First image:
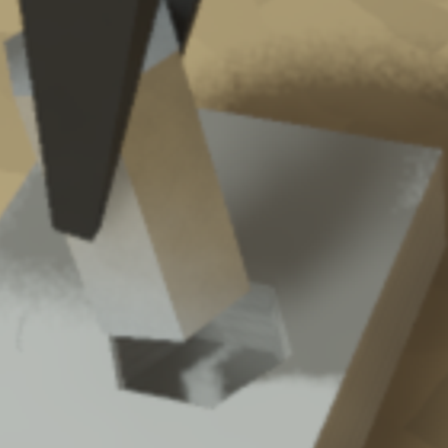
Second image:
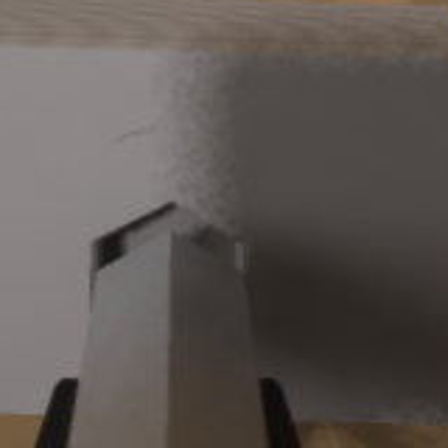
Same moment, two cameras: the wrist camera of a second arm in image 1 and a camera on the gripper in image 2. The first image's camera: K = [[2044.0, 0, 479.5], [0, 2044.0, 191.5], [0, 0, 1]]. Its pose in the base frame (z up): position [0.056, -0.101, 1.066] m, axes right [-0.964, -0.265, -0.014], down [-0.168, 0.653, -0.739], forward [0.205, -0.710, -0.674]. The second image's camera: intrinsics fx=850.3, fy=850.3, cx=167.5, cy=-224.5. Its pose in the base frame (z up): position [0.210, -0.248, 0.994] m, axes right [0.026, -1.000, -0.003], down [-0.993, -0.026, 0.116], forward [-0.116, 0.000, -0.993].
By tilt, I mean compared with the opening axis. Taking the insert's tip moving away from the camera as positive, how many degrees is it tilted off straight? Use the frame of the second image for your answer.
7°
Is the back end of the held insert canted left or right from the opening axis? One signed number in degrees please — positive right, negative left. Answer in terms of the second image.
-1
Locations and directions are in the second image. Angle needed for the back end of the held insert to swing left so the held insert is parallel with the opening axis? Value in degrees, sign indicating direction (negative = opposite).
-1
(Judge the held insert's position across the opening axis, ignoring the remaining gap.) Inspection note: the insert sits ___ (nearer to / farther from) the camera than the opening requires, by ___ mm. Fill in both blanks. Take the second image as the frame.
Nearer to, 2.5 mm
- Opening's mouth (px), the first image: (197, 336)
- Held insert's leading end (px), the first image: (169, 283)
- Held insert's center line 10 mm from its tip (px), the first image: (148, 218)
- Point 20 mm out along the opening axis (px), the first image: (178, 210)
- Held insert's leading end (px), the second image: (170, 314)
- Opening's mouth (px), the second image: (169, 286)
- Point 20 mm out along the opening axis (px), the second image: (168, 424)
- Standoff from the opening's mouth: 8.0 mm
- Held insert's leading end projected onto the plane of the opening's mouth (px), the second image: (170, 267)
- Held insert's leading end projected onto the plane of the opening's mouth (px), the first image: (177, 332)
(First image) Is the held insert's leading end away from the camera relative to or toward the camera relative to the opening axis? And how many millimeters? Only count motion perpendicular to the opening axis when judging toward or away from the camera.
1.3 mm away
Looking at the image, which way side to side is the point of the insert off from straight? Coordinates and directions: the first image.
Right
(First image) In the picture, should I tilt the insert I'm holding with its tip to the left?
Yes
